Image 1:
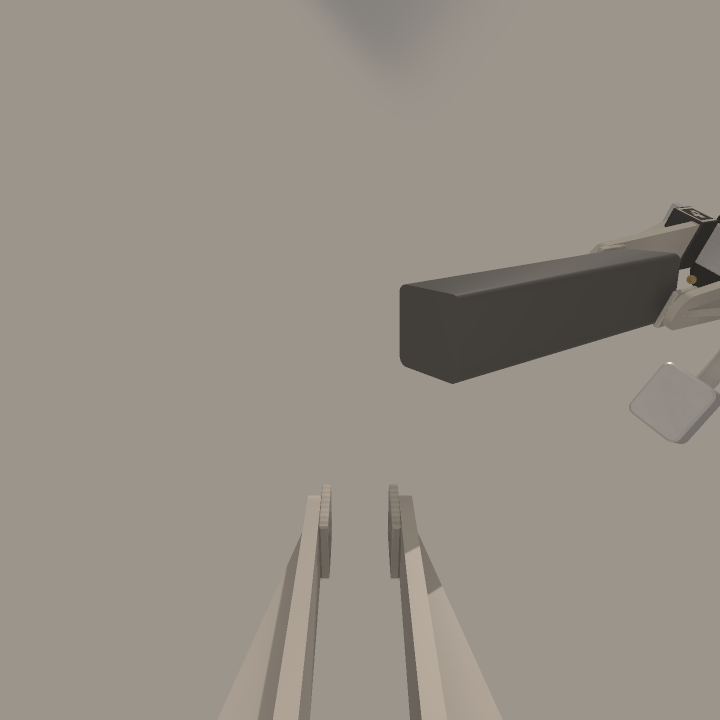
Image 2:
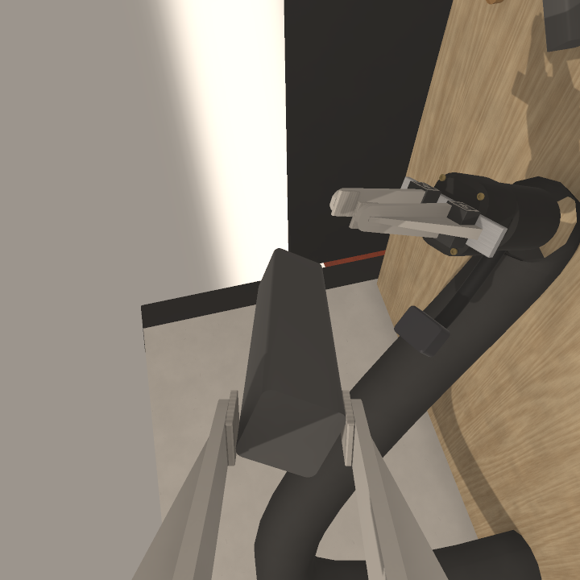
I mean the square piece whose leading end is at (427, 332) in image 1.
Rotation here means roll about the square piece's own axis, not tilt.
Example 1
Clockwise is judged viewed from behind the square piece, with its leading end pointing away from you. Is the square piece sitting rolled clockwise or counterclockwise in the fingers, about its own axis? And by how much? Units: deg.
23° clockwise
